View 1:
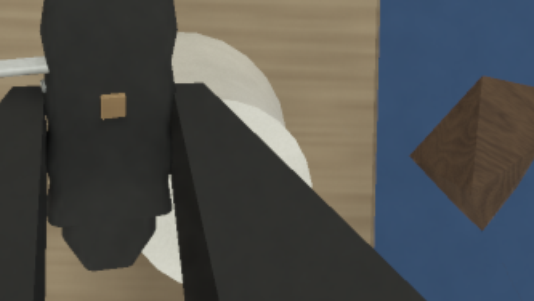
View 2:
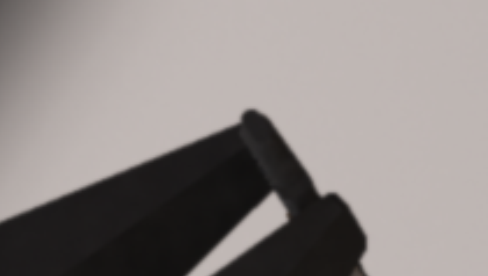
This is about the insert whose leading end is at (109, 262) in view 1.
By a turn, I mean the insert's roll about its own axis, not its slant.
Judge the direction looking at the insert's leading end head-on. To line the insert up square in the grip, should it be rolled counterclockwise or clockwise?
counterclockwise
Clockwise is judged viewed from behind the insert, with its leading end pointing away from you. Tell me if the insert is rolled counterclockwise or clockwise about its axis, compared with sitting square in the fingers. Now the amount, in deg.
8.2° counterclockwise
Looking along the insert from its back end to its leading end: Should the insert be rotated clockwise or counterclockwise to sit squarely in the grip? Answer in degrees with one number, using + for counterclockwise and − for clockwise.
-8.2
